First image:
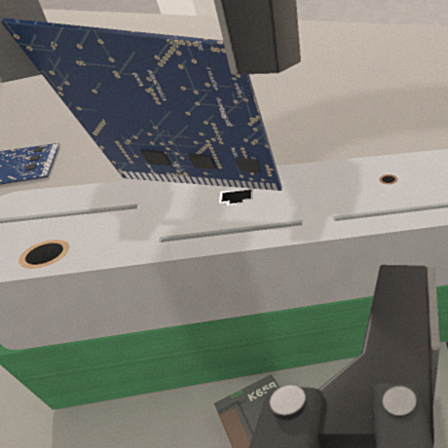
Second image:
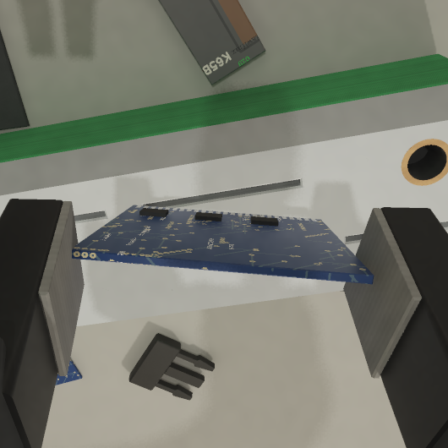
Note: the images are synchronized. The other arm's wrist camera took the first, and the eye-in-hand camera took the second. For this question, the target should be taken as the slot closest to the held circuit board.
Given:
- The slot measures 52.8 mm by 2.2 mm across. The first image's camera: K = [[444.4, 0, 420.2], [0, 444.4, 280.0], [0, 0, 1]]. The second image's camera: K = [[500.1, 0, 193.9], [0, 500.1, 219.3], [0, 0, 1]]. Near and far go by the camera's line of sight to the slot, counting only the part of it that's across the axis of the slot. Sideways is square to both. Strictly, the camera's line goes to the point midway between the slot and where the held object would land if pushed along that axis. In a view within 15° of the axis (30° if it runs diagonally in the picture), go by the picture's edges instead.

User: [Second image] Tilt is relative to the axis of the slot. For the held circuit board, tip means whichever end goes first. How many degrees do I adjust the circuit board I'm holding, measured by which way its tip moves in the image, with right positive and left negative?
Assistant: -2°
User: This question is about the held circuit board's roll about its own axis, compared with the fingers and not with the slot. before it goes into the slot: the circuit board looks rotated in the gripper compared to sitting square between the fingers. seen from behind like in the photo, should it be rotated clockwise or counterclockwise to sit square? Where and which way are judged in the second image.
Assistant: counterclockwise
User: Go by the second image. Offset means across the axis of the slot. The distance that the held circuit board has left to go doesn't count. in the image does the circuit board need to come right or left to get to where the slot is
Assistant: left
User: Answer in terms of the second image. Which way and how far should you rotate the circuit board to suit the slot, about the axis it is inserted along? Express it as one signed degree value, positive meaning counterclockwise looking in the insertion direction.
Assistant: +13°
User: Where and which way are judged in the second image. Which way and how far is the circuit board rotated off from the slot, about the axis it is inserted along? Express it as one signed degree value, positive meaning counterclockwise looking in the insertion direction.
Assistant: -13°
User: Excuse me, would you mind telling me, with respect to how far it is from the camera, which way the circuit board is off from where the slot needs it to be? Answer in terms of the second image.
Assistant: Too near the camera
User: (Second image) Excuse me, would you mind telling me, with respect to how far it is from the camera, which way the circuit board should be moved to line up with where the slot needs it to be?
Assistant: Farther from the camera
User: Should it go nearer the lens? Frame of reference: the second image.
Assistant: No
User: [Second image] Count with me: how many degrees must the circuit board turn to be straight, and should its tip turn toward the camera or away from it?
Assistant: 19 degrees, toward the camera.
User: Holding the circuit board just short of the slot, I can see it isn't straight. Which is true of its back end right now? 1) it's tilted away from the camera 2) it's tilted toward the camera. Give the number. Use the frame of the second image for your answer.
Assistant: 2
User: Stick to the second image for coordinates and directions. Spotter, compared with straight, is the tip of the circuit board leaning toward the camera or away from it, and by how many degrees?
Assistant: Away from the camera, 19°
